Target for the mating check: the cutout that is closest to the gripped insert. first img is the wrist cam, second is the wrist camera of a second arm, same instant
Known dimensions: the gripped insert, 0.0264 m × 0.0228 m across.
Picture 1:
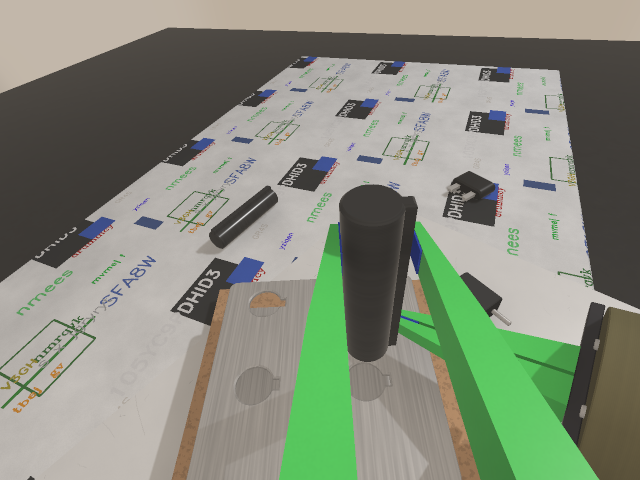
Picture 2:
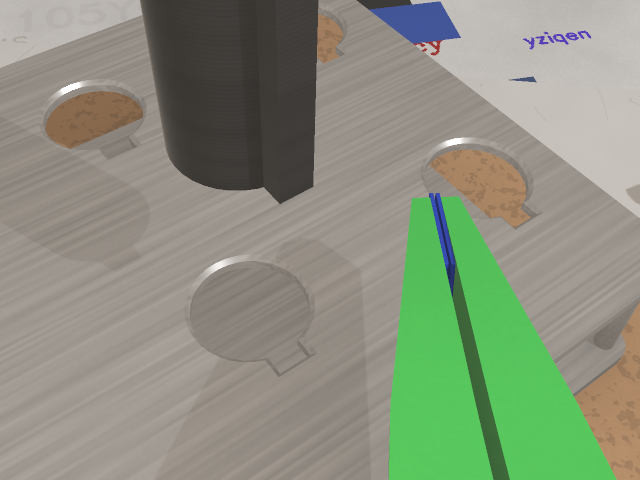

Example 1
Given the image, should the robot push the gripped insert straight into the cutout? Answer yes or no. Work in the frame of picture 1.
Yes. It's lined up and straight, so slide it straight in.
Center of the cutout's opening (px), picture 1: [364, 379]
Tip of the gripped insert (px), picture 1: [366, 342]
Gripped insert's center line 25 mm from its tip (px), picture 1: [367, 316]
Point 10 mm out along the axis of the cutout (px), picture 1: [365, 372]
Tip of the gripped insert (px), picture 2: [240, 142]
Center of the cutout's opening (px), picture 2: [249, 305]
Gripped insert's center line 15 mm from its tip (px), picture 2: [234, 63]
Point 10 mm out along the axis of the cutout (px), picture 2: [247, 275]
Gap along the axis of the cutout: 44.1 mm
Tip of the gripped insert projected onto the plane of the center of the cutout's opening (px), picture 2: [251, 304]
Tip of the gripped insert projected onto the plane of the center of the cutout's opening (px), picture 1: [364, 379]

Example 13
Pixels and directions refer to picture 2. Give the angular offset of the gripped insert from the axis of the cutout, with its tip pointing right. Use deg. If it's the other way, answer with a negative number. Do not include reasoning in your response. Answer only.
0

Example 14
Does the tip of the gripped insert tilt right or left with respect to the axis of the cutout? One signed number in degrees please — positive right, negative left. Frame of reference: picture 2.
0
